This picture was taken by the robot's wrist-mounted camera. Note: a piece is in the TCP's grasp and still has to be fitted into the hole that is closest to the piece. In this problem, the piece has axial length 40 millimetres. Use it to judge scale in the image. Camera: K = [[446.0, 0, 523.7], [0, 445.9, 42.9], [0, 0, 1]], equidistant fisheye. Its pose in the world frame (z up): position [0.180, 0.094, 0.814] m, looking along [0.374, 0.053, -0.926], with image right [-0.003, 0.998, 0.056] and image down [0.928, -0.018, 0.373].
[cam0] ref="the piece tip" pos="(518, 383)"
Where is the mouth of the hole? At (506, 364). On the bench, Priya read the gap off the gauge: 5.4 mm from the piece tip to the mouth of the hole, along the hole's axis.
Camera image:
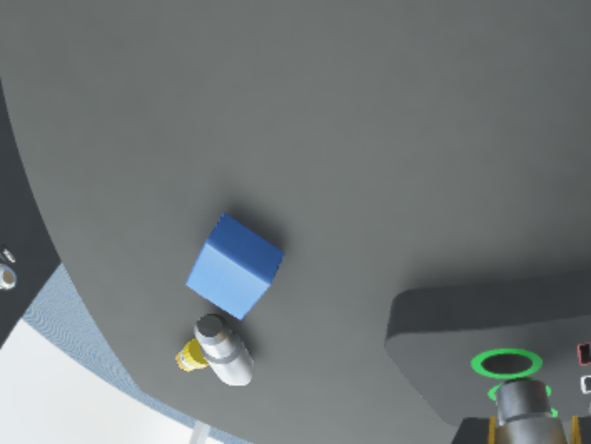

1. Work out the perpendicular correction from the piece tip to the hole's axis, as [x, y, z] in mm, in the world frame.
[-2.3, -3.0, 0.0]

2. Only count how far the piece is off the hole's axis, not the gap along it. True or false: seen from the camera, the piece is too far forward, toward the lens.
False

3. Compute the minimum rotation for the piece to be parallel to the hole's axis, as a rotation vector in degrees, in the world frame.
[7, -2, 0]

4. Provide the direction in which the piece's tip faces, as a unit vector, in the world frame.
[-0.04, -0.12, -0.99]

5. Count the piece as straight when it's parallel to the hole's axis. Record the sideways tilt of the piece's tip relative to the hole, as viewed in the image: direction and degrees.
Left, 7°

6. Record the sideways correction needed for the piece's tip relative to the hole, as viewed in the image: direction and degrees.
Right, 7°

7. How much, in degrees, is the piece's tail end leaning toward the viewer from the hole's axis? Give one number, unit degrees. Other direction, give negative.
-2
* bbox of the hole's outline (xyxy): [481, 353, 532, 374]
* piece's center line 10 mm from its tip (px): (525, 414)
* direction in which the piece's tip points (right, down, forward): [-0.18, -0.40, 0.90]
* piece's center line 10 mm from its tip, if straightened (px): (520, 414)
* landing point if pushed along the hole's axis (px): (517, 367)
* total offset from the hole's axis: 3.8 mm
